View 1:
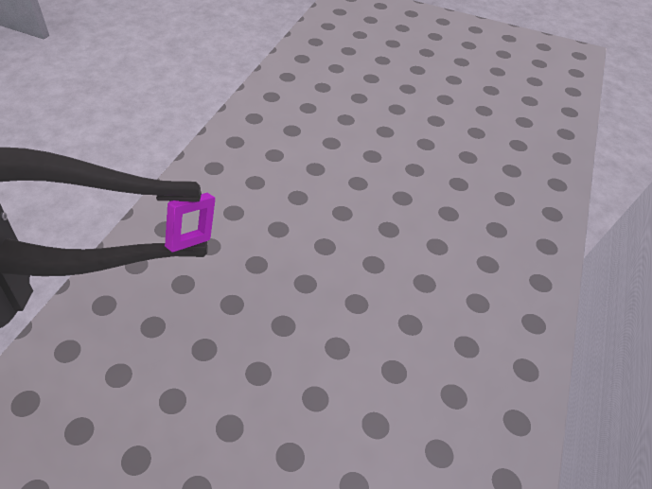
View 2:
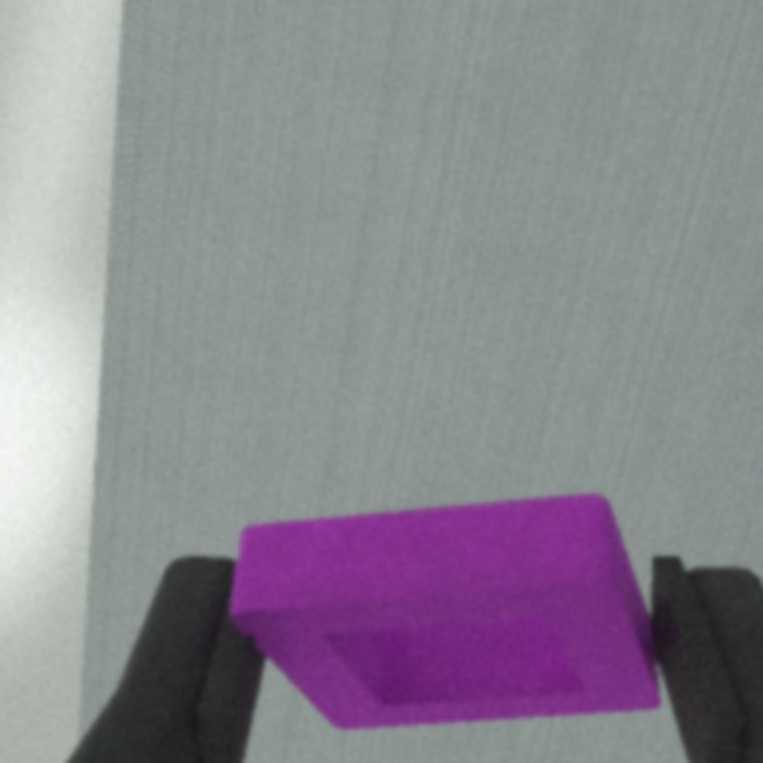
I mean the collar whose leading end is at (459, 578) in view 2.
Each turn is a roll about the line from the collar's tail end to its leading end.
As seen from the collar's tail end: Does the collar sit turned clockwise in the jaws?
no
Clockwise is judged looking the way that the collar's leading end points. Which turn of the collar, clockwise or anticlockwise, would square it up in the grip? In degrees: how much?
15° clockwise
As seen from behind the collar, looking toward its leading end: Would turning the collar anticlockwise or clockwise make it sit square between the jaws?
clockwise
